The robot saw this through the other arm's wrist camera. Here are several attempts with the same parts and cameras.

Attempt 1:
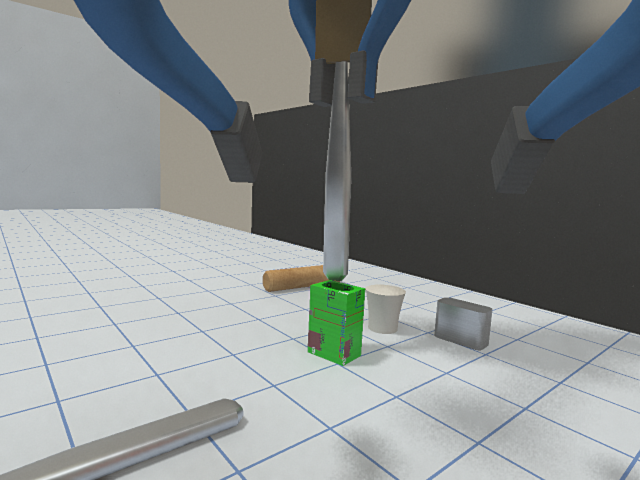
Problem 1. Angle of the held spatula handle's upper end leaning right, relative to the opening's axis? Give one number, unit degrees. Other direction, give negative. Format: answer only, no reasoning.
-1
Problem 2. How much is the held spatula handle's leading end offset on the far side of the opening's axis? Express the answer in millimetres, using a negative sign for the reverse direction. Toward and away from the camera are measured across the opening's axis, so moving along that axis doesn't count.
7.3
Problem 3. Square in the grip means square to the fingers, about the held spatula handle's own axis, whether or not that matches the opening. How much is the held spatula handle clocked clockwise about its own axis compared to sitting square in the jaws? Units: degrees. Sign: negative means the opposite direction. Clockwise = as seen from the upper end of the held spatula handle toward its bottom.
-16
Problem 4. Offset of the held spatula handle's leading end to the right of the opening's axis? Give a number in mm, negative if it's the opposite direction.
-1.7
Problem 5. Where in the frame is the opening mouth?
(337, 286)
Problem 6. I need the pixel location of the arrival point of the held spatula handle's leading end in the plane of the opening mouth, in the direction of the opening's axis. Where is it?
(335, 283)

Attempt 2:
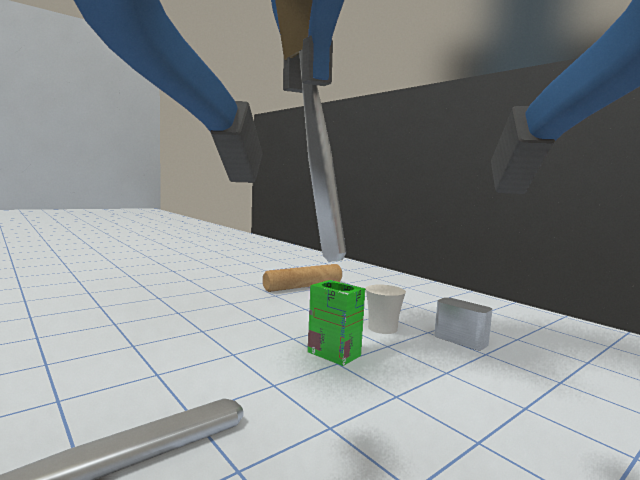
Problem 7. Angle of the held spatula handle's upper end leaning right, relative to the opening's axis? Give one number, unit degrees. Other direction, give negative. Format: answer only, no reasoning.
-11
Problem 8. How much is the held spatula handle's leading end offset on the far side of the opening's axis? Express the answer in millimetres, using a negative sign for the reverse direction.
-0.6
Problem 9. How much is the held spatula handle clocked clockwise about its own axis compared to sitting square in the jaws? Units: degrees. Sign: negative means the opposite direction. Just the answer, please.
-24
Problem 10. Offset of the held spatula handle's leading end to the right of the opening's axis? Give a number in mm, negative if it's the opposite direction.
-2.2
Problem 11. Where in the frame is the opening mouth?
(337, 286)
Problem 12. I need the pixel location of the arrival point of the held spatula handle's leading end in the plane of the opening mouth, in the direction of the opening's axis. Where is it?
(334, 286)

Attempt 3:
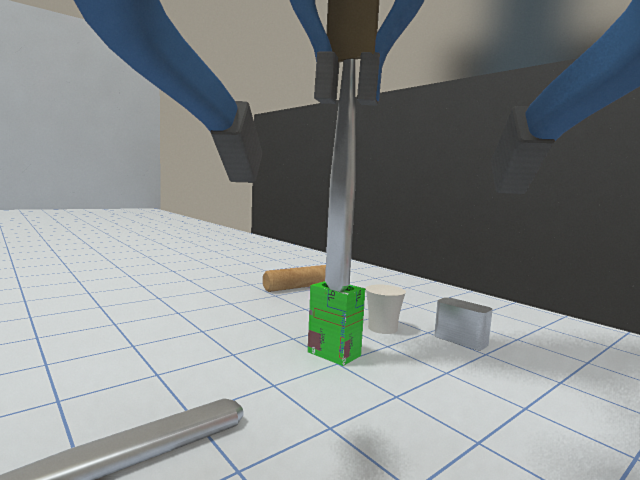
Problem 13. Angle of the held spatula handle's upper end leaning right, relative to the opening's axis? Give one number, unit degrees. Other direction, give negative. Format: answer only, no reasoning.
0
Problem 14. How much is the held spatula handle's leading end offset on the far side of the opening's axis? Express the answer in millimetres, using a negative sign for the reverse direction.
-7.2
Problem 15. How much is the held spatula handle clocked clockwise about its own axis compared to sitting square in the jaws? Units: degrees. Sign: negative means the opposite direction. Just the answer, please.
26
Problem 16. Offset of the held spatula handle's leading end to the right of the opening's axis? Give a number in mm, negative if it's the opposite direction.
-0.5
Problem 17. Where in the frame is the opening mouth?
(337, 286)
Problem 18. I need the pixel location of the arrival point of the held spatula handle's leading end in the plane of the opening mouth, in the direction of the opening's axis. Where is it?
(336, 290)

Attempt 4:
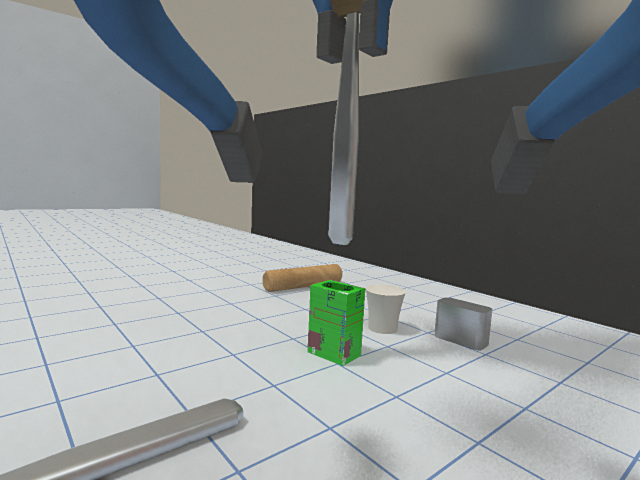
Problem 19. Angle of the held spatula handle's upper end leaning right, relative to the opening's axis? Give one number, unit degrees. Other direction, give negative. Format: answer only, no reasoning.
0
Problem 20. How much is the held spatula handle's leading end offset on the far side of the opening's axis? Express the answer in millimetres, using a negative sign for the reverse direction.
0.0
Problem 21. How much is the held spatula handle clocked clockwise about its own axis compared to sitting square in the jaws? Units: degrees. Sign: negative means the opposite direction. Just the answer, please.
0
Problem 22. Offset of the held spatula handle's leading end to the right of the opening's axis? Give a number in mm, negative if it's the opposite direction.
0.0
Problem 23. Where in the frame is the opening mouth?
(337, 286)
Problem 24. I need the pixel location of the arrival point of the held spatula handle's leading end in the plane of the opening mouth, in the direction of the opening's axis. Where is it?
(337, 286)

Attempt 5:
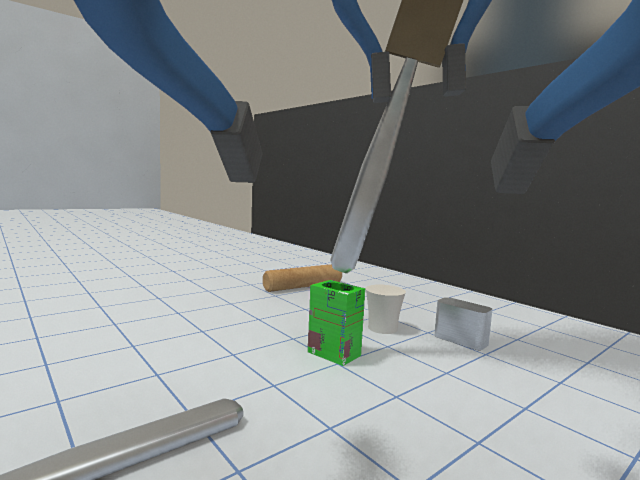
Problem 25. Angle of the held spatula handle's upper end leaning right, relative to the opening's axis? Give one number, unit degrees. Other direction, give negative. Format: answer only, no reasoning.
15
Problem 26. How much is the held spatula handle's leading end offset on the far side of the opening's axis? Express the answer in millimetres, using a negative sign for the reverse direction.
3.4
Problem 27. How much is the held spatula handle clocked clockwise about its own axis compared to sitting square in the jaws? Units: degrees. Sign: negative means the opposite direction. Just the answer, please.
4
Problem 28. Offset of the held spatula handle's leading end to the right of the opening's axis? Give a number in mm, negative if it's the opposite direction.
0.8
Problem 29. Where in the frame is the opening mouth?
(337, 286)
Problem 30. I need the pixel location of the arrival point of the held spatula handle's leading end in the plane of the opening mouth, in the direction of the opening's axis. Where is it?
(339, 285)
